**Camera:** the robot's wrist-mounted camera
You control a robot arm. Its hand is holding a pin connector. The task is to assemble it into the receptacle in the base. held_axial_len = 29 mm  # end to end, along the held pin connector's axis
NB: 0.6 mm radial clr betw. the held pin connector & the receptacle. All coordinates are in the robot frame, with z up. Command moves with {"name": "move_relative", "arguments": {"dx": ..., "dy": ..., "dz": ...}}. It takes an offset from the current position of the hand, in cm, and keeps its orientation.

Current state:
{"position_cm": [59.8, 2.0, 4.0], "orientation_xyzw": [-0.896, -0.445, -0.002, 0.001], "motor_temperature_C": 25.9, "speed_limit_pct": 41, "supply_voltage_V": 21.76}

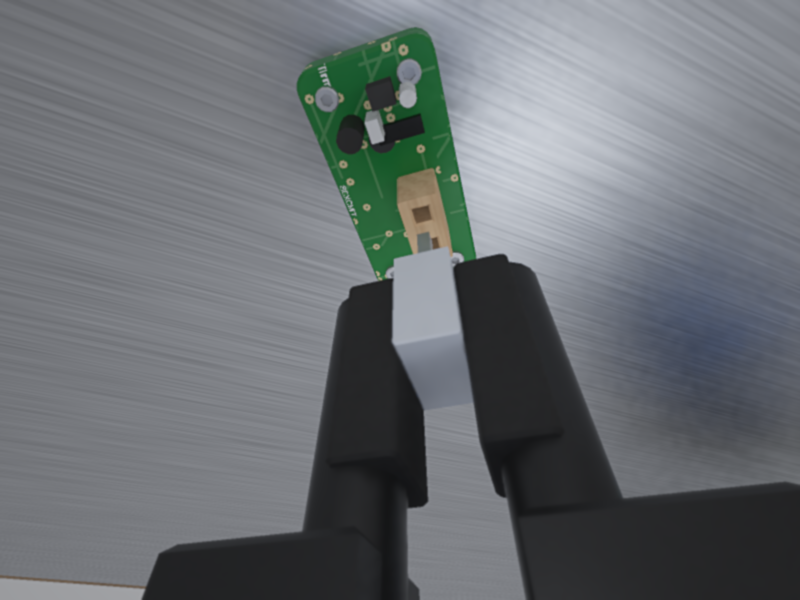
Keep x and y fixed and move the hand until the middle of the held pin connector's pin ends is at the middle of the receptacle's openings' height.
{"name": "move_relative", "arguments": {"dx": 0.0, "dy": 0.0, "dz": -0.8}}

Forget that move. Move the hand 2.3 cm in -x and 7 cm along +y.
{"name": "move_relative", "arguments": {"dx": -2.3, "dy": 7.0, "dz": 0.0}}
